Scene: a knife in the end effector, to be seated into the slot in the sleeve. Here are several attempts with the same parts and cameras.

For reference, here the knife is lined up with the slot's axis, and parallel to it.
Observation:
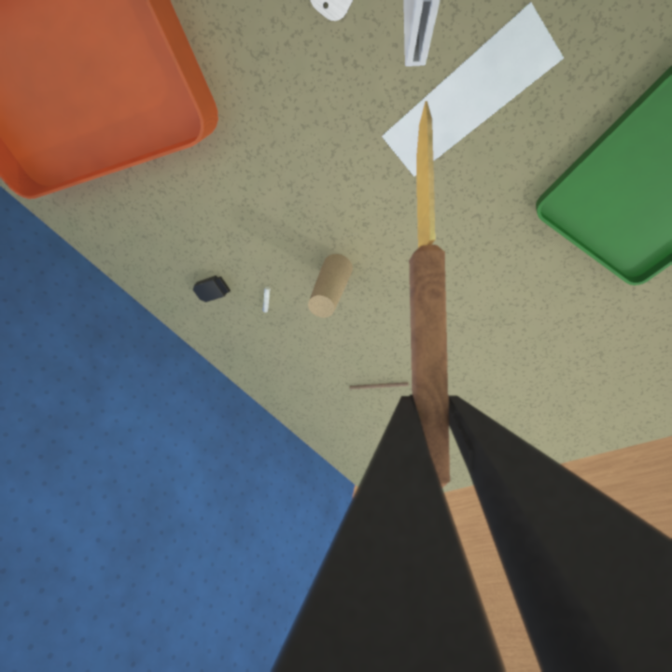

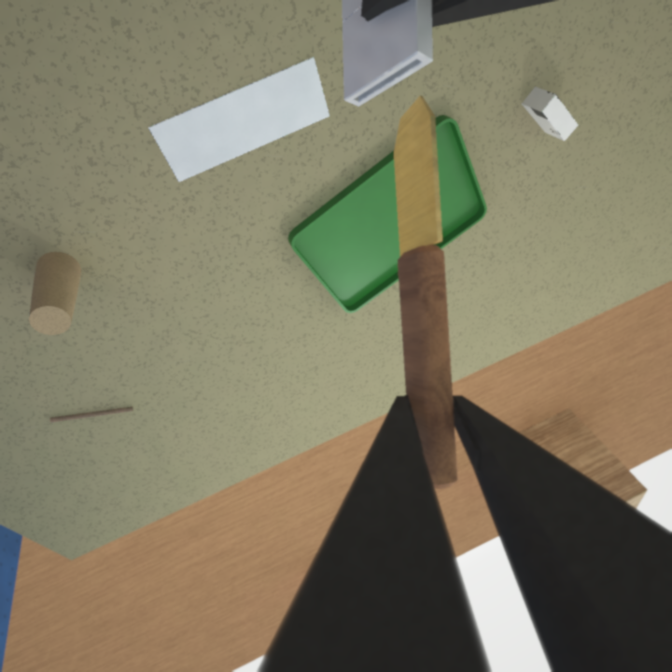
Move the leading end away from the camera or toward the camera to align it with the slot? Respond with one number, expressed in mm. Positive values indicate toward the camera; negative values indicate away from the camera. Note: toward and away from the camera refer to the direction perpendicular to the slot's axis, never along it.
-5.4

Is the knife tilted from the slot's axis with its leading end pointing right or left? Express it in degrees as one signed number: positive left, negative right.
2.3

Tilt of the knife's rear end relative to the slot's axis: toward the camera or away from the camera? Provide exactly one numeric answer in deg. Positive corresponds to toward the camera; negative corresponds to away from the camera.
-3.1

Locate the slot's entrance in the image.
(385, 82)

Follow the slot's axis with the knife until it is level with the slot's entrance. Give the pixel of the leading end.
(409, 69)

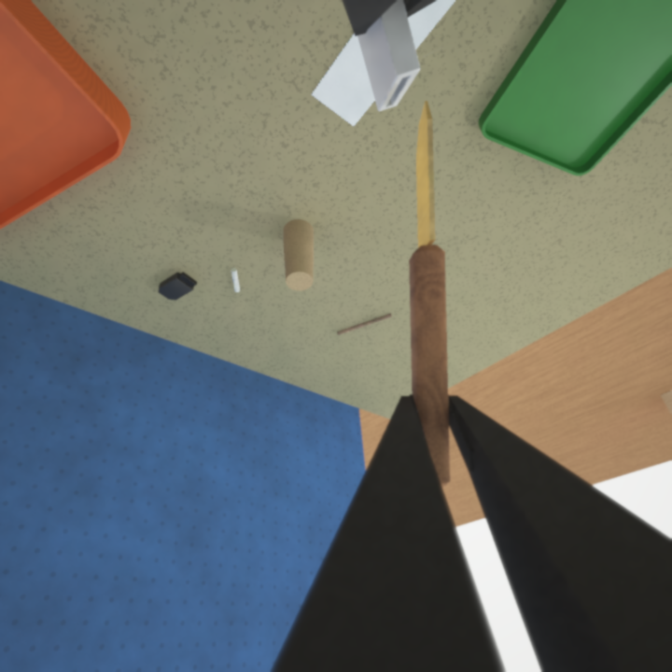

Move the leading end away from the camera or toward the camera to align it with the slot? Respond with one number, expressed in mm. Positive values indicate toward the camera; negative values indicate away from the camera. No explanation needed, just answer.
1.8

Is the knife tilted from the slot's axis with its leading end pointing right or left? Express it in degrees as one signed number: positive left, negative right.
-12.8

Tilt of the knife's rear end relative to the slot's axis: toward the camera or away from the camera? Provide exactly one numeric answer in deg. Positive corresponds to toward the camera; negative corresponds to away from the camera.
16.8

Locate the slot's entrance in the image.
(397, 93)

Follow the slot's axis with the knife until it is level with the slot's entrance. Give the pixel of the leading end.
(416, 87)

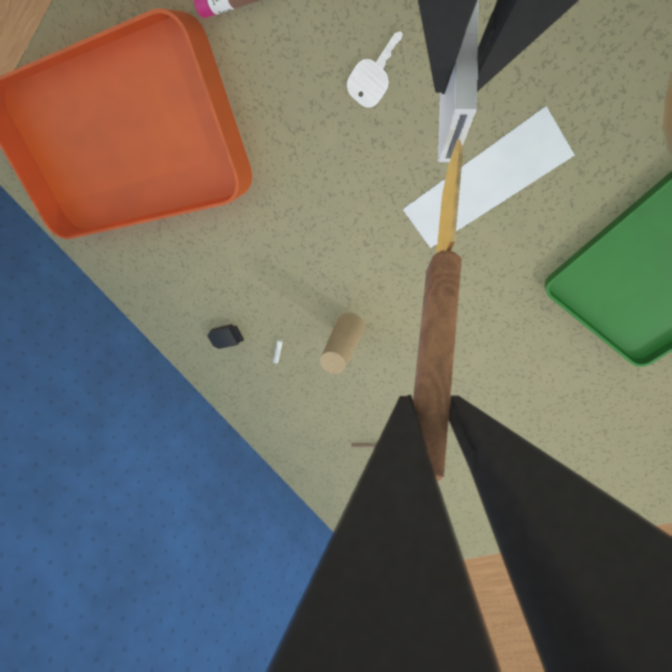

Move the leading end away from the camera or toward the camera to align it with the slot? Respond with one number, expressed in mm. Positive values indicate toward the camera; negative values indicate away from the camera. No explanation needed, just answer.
2.6

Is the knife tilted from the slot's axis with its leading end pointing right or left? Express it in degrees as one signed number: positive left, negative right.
-3.1

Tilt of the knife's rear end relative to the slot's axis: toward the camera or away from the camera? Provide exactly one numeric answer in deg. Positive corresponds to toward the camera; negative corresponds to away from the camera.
8.6

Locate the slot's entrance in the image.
(455, 139)

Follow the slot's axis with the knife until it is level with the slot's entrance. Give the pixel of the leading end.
(453, 143)

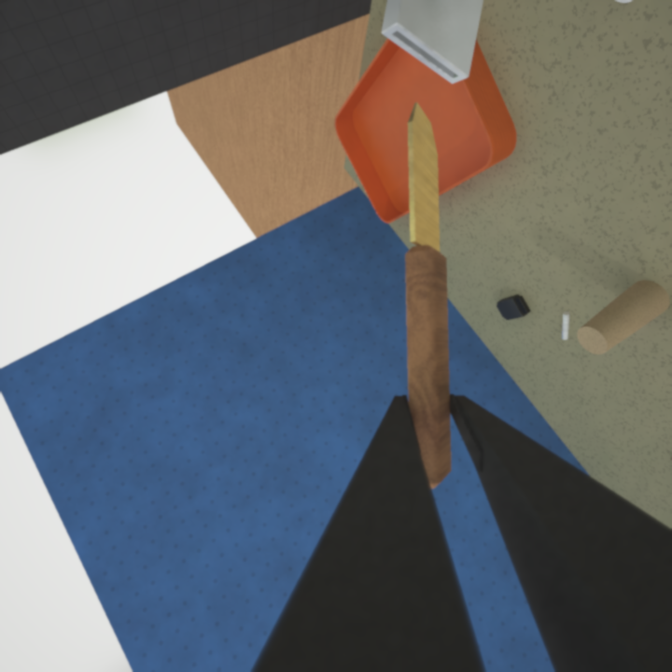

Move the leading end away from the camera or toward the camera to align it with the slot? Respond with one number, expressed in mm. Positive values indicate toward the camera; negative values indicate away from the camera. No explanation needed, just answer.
1.0

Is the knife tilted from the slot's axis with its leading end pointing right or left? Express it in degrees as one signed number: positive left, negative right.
11.9

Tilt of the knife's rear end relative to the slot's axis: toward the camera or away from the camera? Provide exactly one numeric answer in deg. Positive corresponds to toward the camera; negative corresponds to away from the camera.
1.3

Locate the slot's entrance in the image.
(426, 56)

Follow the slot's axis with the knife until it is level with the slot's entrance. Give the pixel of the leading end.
(433, 59)

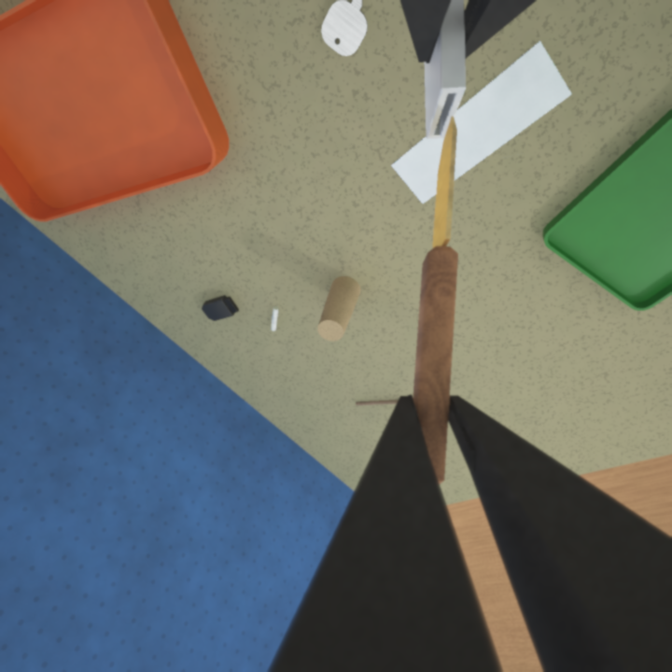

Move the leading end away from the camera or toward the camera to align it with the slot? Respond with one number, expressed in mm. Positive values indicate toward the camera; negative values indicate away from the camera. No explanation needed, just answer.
4.1

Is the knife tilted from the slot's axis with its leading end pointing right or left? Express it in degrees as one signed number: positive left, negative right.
-4.6

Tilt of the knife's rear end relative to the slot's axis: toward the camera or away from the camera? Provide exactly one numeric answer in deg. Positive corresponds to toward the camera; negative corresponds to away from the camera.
7.8

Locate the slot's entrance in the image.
(443, 116)

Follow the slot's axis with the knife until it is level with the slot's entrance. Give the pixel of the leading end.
(448, 122)

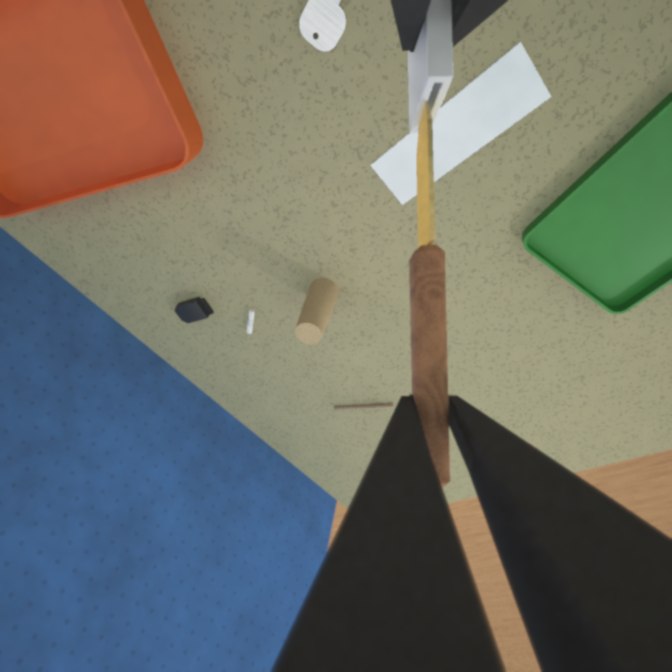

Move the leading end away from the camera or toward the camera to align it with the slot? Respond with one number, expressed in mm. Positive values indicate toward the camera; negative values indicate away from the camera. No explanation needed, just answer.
1.8

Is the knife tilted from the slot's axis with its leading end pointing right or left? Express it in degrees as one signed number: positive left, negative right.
0.0

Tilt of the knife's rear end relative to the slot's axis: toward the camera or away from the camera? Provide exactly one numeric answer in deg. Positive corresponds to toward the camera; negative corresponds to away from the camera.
0.0

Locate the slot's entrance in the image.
(428, 108)

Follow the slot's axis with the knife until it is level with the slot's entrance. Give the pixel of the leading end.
(422, 112)

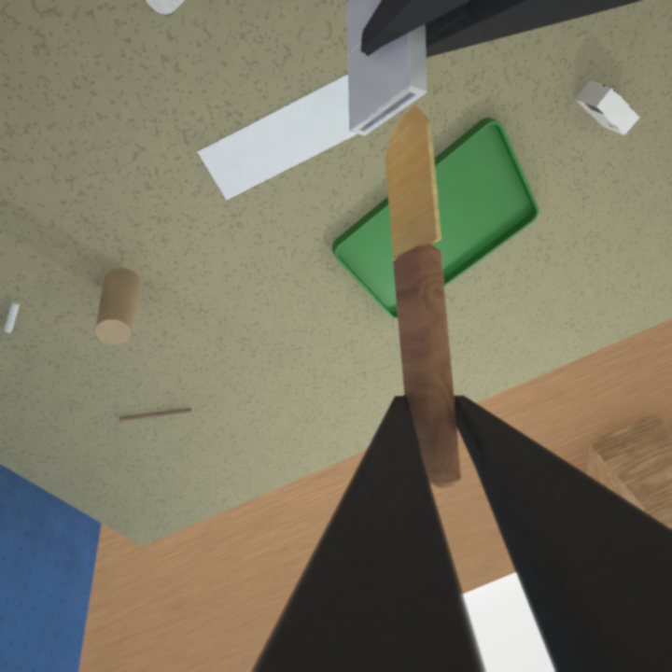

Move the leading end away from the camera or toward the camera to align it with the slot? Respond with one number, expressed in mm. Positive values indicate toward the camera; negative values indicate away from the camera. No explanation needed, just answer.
-3.9

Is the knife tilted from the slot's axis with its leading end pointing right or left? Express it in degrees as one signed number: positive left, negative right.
3.6

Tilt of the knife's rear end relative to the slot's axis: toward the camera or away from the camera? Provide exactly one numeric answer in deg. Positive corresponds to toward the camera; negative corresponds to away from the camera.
0.6

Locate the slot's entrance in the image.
(384, 114)

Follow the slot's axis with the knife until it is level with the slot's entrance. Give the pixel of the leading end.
(403, 106)
